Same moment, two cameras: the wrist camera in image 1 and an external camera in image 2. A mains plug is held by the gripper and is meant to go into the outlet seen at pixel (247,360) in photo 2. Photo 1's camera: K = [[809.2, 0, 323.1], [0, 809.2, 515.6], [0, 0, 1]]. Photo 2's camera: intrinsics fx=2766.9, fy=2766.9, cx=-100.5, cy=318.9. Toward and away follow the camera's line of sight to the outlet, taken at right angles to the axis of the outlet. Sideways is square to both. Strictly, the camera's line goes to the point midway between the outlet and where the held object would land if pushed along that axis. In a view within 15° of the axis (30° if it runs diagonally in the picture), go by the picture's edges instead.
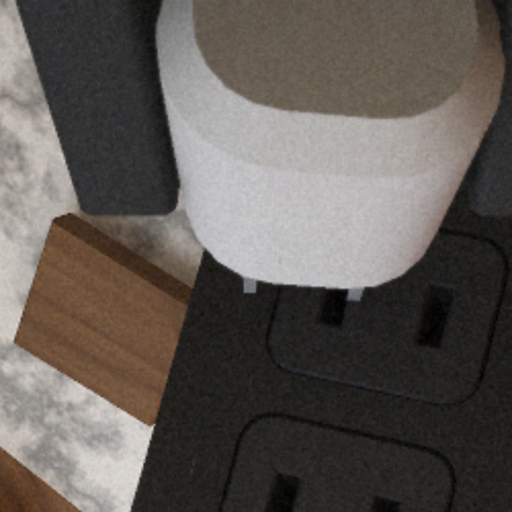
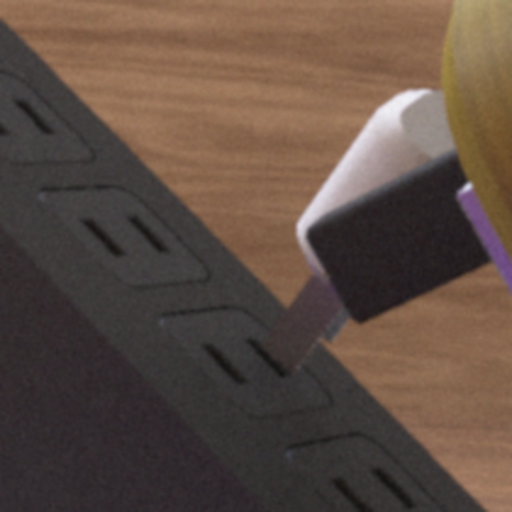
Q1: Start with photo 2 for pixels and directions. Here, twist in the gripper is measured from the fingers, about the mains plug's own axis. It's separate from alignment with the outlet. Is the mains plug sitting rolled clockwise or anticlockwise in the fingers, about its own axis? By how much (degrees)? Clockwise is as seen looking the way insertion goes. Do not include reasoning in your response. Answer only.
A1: Clockwise, 3°
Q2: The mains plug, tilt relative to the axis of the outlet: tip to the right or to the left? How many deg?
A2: Right, 2°
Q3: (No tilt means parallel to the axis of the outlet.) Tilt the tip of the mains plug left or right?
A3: Left
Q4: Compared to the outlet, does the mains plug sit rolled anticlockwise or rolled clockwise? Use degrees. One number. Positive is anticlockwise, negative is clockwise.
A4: 12
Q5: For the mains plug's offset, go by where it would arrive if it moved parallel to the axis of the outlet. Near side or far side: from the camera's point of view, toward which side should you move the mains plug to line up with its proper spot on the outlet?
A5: Near side
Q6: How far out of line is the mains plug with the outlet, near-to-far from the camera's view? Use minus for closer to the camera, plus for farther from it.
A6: +9.7 mm
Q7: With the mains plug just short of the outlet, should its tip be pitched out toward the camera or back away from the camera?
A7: Out toward the camera
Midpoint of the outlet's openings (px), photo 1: (385, 304)
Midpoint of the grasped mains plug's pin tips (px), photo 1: (303, 273)
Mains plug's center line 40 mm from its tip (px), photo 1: (332, 59)
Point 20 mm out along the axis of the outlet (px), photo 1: (377, 229)
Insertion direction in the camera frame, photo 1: [0.12, 0.12, 0.99]
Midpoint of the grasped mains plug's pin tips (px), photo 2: (296, 344)
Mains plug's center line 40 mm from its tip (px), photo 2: (437, 151)
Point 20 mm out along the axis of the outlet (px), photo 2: (327, 260)
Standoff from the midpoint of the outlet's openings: 2.9 mm
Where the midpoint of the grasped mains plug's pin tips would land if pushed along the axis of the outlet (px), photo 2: (285, 358)
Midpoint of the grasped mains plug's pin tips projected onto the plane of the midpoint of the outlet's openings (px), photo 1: (306, 282)
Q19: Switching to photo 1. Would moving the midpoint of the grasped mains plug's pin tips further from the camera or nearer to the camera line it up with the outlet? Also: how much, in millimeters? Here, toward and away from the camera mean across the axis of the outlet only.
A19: Nearer, 5.4 mm
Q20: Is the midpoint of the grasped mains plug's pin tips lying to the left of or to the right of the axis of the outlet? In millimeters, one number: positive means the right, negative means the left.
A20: -9.1
